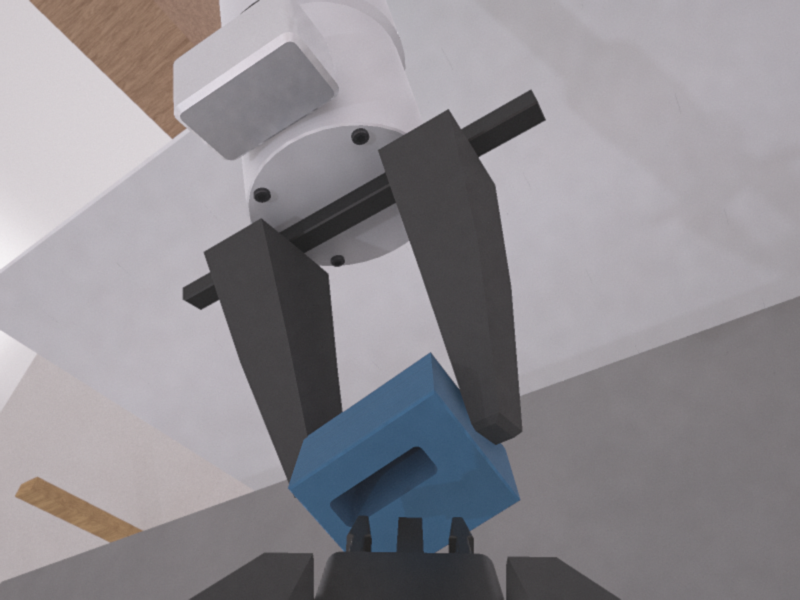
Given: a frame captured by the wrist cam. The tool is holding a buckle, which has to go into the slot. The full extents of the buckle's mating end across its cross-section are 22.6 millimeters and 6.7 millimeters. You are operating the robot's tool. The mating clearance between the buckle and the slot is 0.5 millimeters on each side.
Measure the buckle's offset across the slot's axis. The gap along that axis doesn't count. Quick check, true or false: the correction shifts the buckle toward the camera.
True
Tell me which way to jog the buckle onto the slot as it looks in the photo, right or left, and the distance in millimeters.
Left, 5.7 millimeters
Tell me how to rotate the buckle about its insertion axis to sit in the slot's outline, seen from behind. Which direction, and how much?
Counterclockwise, 36.8 degrees
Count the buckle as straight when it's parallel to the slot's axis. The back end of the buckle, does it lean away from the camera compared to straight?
No
